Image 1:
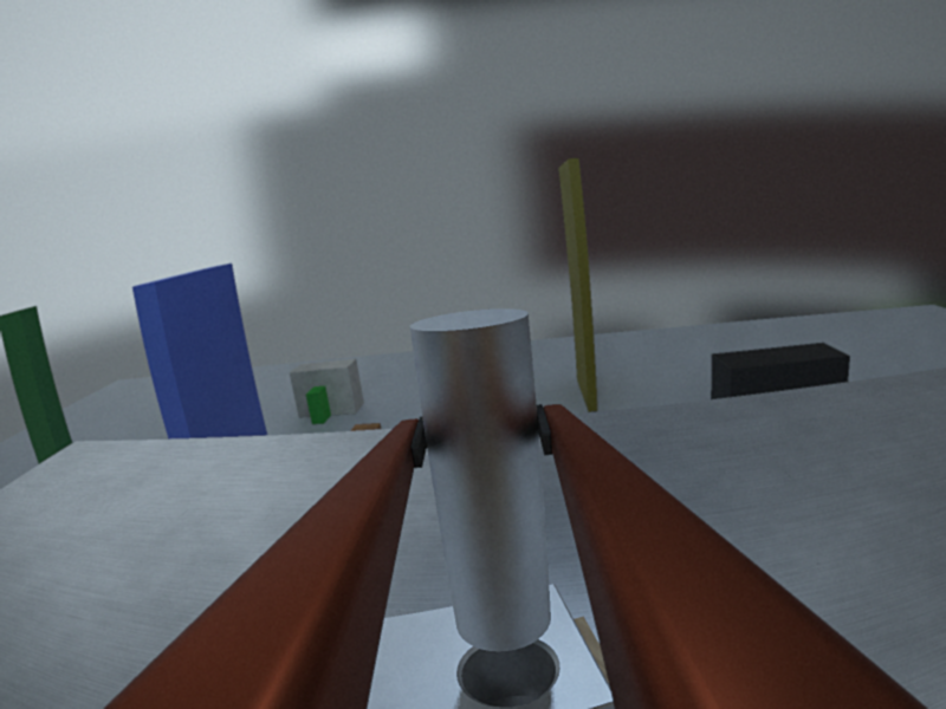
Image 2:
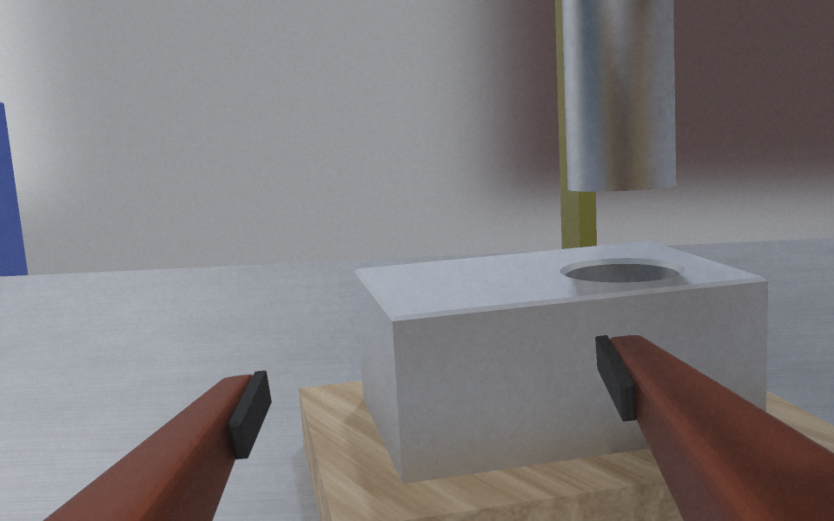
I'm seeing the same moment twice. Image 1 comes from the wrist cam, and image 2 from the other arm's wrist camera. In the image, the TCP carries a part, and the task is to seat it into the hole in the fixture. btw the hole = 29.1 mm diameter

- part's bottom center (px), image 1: (503, 619)
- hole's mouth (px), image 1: (508, 668)
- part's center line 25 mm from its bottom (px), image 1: (495, 548)
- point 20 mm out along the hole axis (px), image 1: (502, 624)
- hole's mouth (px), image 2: (621, 269)
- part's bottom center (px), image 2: (621, 187)
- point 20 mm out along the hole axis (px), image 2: (620, 193)
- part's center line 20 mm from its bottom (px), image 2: (619, 108)
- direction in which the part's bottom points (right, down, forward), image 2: [0.06, 0.99, 0.14]
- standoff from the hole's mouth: 21.4 mm
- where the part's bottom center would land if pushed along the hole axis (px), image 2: (622, 269)
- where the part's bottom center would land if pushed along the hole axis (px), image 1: (509, 667)

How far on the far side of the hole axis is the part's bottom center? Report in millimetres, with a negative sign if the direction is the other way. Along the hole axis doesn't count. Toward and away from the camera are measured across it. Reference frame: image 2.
0.6

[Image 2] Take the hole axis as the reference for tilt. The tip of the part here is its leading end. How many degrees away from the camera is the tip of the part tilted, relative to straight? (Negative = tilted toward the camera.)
-2°

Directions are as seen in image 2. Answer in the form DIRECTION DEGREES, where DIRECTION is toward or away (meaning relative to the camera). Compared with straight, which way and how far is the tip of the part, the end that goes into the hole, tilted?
toward 2

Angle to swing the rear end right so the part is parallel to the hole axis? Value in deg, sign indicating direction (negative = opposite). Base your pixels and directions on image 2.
0
